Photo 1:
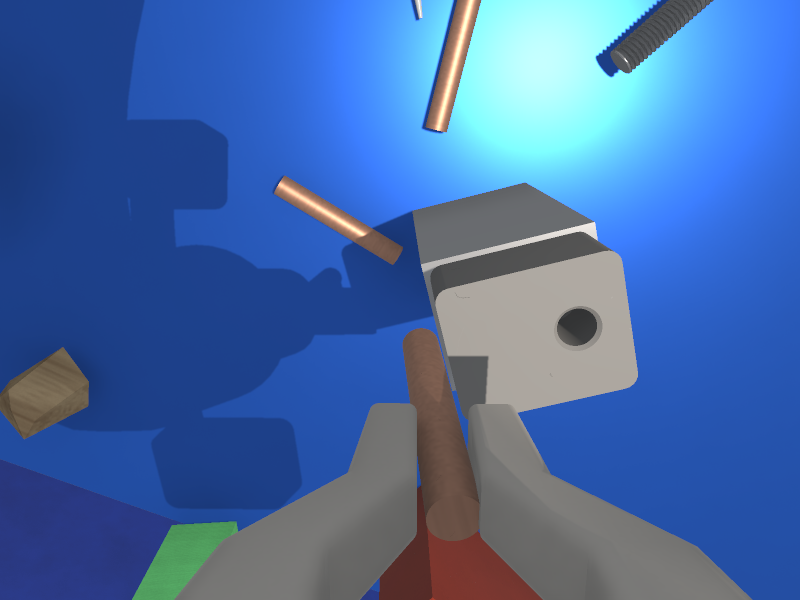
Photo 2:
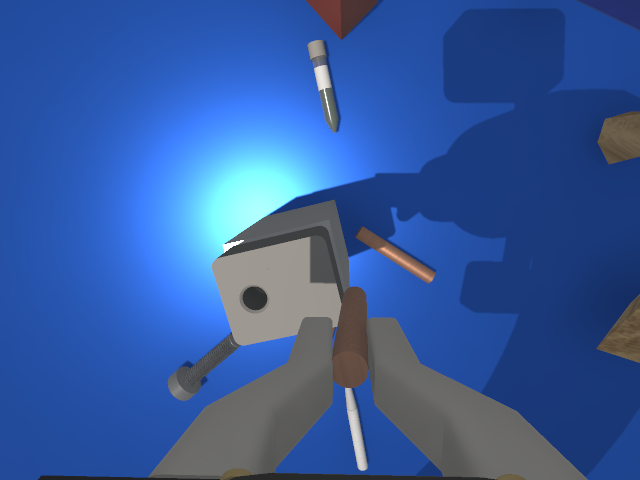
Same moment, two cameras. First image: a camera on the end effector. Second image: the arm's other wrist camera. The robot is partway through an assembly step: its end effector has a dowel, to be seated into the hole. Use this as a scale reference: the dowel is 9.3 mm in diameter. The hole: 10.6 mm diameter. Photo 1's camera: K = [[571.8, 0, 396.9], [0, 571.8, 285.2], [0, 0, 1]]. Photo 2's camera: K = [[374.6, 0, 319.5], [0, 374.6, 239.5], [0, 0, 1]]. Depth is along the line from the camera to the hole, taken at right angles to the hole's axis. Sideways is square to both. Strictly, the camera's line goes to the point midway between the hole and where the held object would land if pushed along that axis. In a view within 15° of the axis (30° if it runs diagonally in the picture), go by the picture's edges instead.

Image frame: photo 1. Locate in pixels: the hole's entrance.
[578, 328]

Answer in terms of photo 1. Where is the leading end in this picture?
[420, 344]

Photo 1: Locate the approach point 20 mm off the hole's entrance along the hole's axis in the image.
[605, 361]

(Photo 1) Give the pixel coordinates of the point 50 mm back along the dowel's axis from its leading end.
[446, 474]

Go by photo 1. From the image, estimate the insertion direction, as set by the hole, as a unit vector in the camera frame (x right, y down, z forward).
[0.00, -0.30, 0.96]

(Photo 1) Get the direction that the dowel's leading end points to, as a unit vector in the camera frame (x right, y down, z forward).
[-0.05, -0.36, 0.93]

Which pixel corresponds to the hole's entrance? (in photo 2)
[254, 299]

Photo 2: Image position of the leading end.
[354, 297]

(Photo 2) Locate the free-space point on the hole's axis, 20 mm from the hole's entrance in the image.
[241, 319]

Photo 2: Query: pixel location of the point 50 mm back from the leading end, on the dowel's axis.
[350, 351]

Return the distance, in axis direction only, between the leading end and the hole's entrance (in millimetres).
3.2 mm

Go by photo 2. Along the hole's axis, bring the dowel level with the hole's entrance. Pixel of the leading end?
[354, 294]

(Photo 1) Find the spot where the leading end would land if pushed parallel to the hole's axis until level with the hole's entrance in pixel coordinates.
[419, 339]

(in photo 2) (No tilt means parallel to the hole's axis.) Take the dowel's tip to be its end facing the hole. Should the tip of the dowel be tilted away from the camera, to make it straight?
No

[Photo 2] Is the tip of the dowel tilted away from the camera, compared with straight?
Yes

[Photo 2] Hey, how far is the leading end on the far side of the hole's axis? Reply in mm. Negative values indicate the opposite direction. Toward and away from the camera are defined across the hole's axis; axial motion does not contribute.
-14.5
